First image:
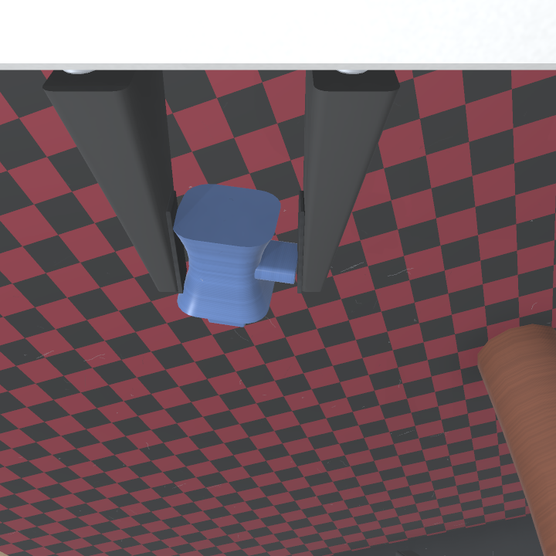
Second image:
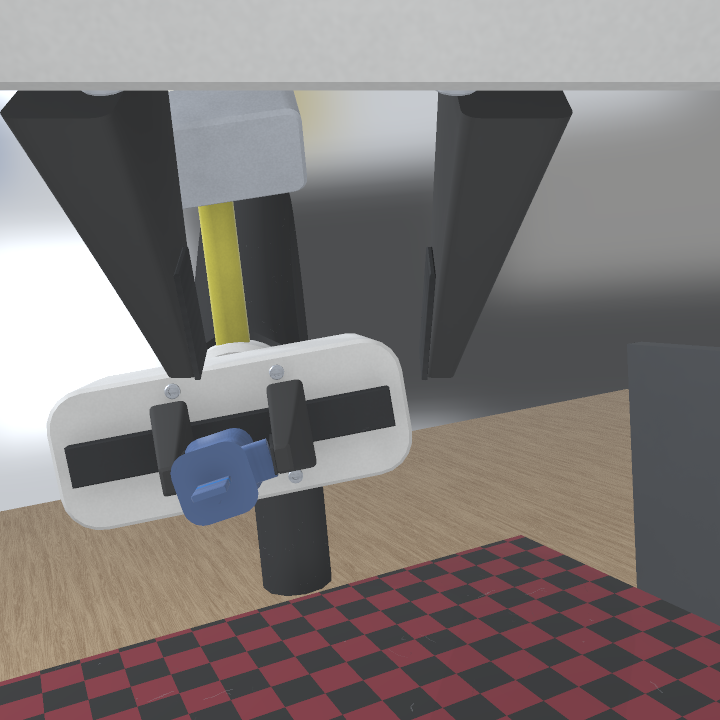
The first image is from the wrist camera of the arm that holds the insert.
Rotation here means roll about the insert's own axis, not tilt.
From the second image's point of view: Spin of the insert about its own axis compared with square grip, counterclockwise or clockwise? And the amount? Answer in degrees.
8° counterclockwise

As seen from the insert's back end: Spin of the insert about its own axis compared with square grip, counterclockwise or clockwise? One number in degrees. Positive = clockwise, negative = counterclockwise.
8

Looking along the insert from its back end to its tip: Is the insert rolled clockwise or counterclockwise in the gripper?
Clockwise

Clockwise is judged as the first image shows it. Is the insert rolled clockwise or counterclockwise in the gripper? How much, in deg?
8° clockwise
